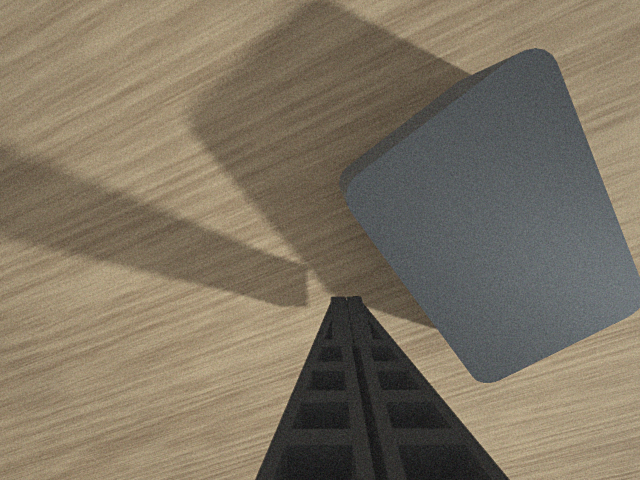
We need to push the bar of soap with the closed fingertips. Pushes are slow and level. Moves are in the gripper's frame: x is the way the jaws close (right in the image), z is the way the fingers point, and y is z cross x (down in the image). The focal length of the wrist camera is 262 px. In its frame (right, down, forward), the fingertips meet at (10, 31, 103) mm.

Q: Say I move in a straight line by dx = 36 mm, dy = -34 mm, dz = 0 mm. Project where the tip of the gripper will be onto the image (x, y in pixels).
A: (451, 234)

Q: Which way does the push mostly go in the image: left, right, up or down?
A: right

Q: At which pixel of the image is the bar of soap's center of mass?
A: (479, 238)

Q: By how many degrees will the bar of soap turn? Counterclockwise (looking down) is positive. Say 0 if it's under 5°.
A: -19
